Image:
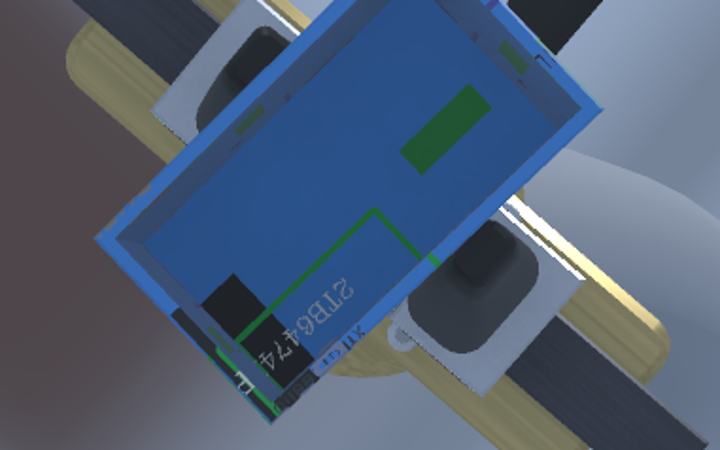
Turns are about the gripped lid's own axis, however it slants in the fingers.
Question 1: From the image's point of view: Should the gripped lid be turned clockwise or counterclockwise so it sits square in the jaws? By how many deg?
Counterclockwise, 6 deg

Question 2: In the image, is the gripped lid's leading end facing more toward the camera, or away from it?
Toward

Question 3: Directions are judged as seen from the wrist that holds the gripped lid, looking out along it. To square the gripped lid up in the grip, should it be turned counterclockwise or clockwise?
Clockwise
